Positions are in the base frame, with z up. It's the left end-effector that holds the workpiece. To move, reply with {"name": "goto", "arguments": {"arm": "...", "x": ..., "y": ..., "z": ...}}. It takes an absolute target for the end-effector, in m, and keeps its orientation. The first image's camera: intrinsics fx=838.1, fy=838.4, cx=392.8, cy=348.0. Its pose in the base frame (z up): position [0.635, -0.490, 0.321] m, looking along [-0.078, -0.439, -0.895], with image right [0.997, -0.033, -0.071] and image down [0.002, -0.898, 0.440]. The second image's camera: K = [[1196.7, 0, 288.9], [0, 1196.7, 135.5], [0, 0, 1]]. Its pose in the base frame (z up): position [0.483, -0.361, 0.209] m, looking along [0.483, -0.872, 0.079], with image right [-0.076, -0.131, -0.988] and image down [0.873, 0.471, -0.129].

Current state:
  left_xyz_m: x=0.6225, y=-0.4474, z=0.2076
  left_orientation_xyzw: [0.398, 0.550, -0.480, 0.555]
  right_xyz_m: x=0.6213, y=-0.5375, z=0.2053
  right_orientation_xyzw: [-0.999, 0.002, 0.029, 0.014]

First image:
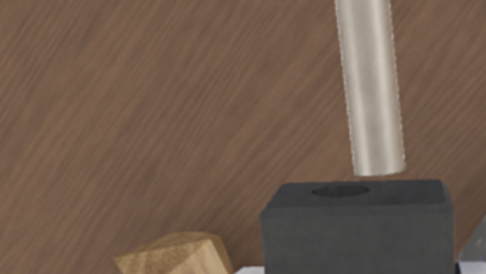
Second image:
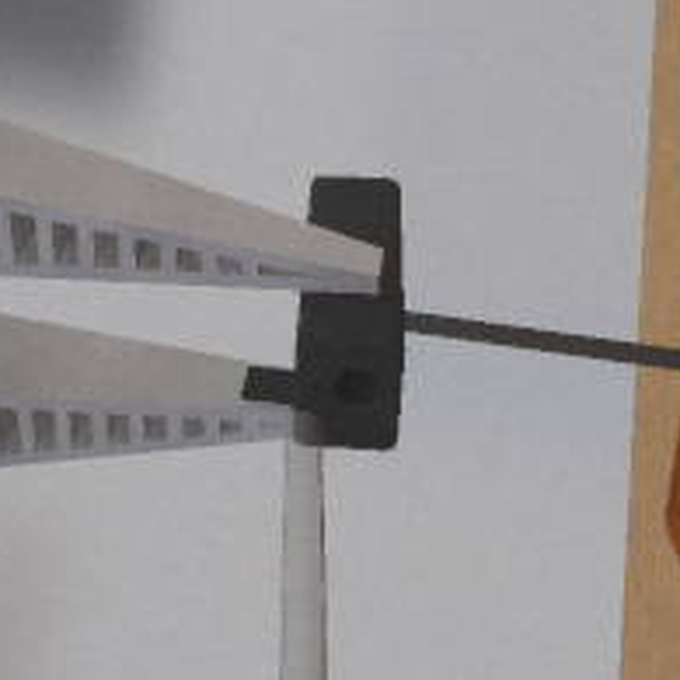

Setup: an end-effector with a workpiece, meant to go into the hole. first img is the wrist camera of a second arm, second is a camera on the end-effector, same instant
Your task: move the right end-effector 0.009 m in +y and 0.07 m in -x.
{"name": "goto", "arguments": {"arm": "right", "x": 0.5513, "y": -0.5285, "z": 0.2053}}
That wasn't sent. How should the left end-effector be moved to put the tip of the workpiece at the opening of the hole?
{"name": "goto", "arguments": {"arm": "left", "x": 0.6162, "y": -0.4520, "z": 0.1995}}
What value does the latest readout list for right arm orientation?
[-0.999, 0.002, 0.029, 0.014]
